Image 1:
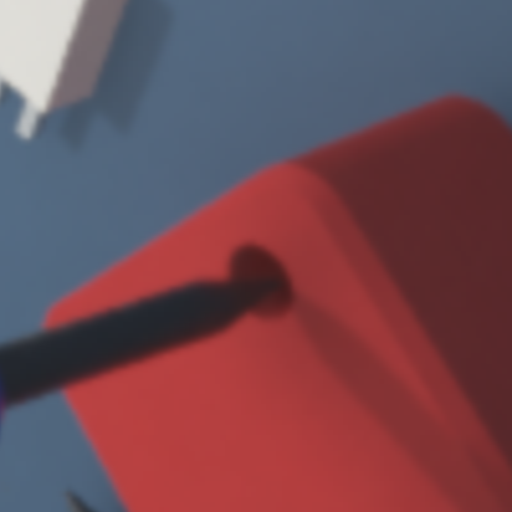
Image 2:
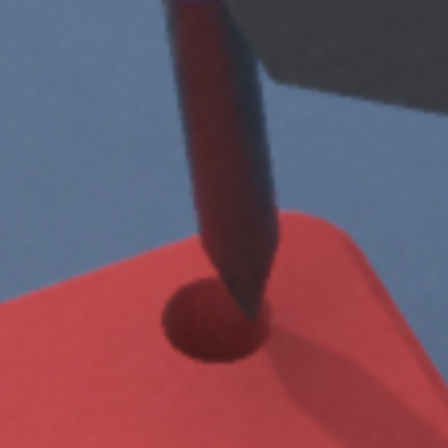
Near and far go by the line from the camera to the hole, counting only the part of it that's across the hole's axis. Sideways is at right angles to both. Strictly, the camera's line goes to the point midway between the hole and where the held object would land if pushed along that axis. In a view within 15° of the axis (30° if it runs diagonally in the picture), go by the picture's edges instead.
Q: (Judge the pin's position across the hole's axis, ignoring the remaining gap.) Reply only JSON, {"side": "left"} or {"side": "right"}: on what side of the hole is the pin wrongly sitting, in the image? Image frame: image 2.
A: {"side": "right"}
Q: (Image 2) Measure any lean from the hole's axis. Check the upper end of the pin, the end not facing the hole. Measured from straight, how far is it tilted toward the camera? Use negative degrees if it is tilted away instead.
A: -2.5°
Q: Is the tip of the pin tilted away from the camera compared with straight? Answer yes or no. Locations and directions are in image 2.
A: no
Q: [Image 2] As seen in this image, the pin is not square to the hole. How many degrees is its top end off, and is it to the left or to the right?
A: 6.0 degrees, to the left
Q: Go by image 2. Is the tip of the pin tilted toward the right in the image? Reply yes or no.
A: yes
